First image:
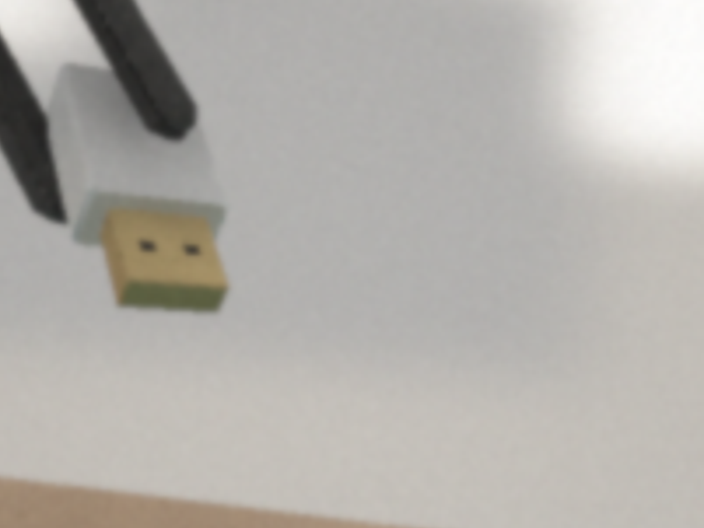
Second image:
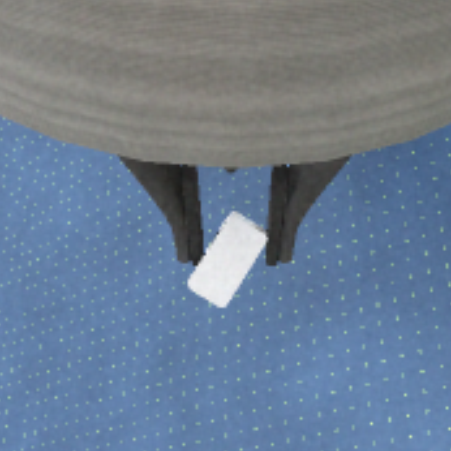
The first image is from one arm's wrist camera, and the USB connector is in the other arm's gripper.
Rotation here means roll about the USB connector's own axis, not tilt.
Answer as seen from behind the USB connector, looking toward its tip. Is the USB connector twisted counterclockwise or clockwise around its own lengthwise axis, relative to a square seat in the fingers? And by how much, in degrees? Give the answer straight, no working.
Clockwise, 32 degrees
